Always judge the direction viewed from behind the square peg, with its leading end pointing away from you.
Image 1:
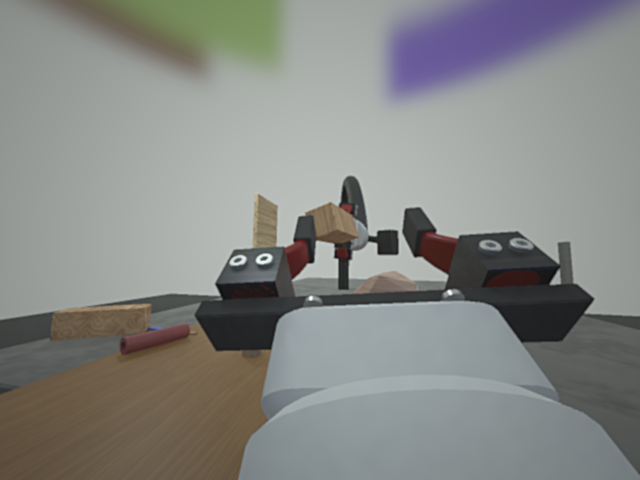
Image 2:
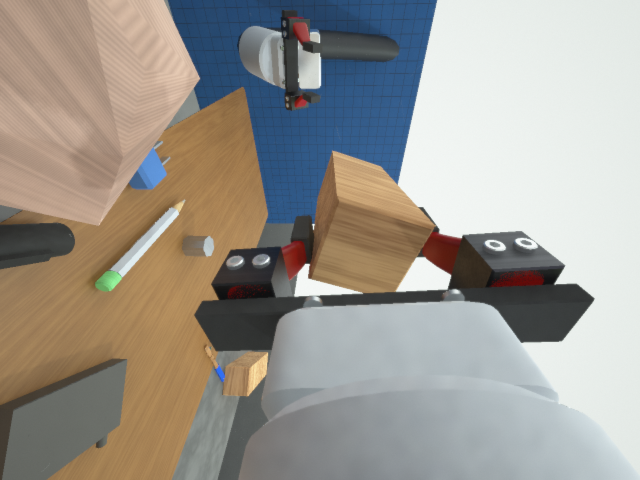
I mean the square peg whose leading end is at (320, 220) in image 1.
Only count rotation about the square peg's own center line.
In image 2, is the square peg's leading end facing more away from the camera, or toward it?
Away

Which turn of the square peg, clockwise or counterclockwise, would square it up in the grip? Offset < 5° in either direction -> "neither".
Counterclockwise
